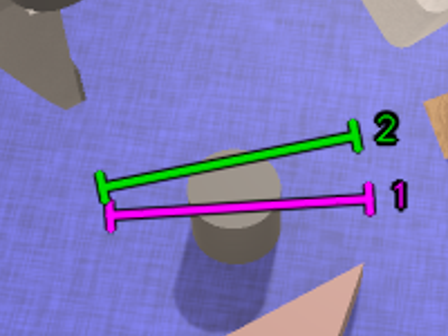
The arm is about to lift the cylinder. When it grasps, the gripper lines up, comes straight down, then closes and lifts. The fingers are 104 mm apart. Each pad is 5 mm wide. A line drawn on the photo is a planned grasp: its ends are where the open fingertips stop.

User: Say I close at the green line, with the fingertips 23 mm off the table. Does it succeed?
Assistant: No
